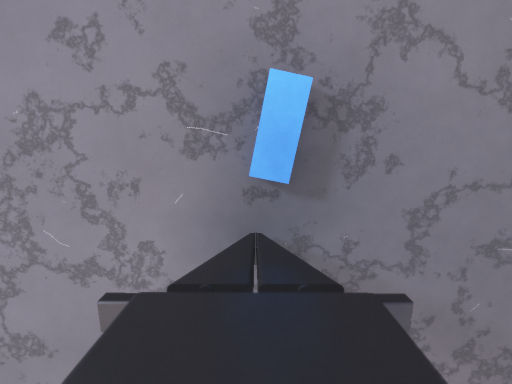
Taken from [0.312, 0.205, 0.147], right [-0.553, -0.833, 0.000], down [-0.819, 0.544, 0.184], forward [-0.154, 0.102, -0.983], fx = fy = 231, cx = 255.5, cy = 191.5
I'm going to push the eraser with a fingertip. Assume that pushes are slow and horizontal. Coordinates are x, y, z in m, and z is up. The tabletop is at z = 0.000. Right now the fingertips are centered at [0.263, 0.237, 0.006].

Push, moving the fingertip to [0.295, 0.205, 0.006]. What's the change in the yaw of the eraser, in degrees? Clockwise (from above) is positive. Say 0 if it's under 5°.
0
